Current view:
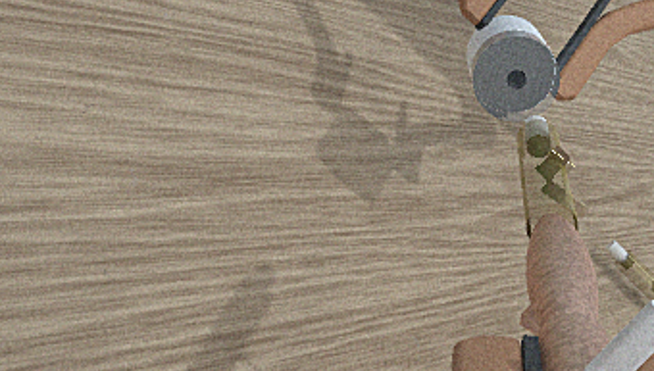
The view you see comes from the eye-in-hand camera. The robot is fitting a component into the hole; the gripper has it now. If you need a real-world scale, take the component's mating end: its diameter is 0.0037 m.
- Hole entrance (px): [516, 79]
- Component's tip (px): [535, 126]
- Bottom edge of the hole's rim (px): [516, 89]
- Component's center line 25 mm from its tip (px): [546, 193]
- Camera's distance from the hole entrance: 18.9 cm
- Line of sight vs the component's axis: 21°
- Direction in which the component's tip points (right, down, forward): [0.02, -0.38, 0.92]
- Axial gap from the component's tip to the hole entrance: 43 mm
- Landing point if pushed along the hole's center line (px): [509, 64]
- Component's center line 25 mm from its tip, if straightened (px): [558, 181]
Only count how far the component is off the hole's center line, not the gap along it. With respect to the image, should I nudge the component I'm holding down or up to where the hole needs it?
down
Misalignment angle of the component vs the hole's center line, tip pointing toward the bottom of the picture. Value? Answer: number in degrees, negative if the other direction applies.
-4
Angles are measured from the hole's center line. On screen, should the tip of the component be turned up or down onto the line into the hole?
down
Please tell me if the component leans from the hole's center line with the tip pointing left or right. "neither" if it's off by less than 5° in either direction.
neither
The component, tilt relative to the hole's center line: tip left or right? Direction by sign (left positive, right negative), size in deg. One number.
-3
